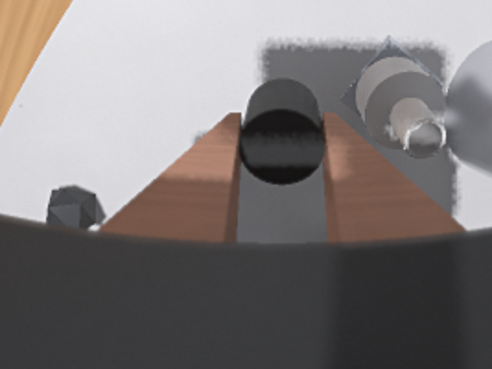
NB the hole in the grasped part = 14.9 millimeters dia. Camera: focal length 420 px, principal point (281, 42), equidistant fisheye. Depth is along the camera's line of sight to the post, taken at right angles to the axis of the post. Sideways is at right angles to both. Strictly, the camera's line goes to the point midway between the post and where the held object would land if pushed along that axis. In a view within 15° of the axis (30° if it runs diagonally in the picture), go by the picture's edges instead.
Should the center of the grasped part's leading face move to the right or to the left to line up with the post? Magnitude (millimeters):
34.3 mm right
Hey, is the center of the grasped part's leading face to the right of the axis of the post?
No
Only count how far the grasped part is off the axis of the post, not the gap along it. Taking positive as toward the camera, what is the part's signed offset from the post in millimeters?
+25.4 mm
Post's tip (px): (425, 139)
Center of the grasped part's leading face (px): (282, 112)
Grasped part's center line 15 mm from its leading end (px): (281, 136)
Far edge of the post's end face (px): (431, 157)
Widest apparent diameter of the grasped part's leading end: 72 px
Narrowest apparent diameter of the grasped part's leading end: 66 px
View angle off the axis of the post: 33°
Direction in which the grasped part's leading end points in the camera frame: [0.02, -0.23, 0.97]
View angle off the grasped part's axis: 23°
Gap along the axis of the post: 0.3 mm
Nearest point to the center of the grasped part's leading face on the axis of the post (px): (425, 140)
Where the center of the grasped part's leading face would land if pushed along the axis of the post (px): (282, 111)
